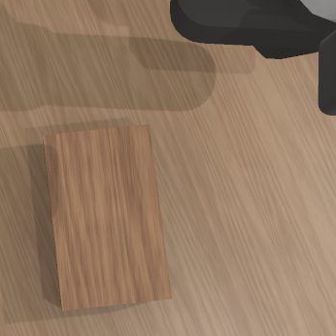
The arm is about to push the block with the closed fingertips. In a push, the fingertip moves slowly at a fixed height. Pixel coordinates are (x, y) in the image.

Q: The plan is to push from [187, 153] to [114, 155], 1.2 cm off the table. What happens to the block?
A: It slides, and turns counterclockwise by about 25° (seen from above).
